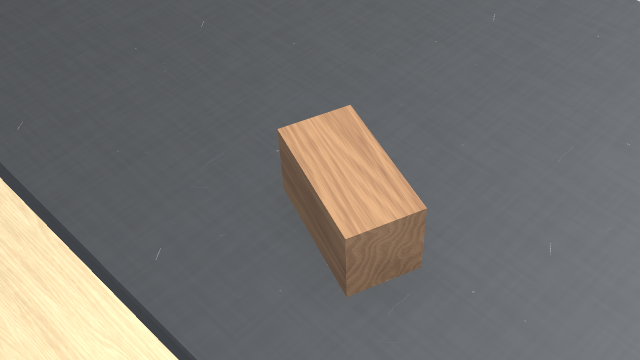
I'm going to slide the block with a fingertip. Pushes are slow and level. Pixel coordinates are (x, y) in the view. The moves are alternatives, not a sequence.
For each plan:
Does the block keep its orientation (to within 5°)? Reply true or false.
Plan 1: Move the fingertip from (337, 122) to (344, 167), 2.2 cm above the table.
true
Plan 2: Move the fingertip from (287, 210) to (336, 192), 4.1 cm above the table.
true
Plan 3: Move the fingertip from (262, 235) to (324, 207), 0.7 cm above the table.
false
